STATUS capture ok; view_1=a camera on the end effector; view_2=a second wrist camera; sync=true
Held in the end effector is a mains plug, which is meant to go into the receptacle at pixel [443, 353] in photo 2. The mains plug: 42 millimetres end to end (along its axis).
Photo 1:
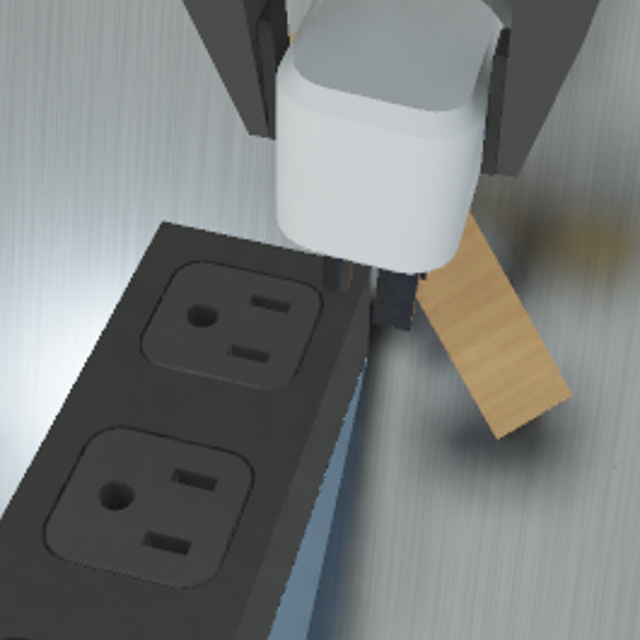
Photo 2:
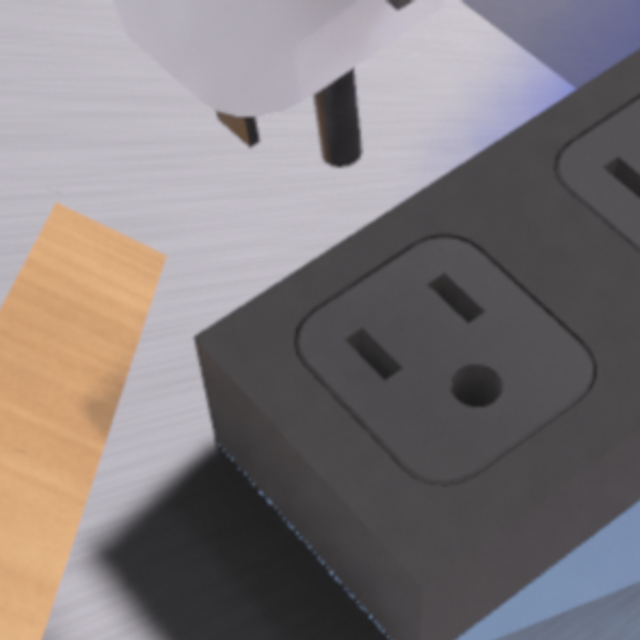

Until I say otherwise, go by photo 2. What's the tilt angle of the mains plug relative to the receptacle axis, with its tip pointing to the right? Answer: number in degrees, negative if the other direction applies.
4
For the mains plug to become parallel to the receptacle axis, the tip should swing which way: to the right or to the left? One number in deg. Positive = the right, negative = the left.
-4
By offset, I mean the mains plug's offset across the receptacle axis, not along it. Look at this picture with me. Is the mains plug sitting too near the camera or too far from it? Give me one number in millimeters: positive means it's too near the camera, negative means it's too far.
-21 mm
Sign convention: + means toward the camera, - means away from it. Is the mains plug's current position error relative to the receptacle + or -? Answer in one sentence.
The error is -.
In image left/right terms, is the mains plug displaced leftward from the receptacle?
Yes
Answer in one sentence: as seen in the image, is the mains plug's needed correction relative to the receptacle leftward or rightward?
Its needed correction is rightward.
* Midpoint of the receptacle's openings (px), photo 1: x=233, y=322
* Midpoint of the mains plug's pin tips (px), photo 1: x=370, y=292
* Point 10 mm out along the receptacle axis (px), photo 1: x=227, y=280
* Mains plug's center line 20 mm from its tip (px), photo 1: x=381, y=189
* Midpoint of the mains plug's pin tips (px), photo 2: x=309, y=127
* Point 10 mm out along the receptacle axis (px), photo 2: x=447, y=301
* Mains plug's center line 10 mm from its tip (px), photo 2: x=299, y=60
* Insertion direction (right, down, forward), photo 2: [0.05, 0.46, 0.88]
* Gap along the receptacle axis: 16 mm
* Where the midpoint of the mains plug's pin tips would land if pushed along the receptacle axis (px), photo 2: x=315, y=216
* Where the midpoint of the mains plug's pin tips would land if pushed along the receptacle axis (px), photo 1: x=367, y=356
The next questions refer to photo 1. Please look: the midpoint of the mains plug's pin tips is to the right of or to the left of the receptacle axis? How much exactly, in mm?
Right, 24 mm
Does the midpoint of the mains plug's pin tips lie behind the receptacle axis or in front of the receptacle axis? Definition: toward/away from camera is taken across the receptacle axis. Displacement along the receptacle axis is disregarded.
In front
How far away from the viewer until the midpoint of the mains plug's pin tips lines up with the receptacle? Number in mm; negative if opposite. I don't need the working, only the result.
9
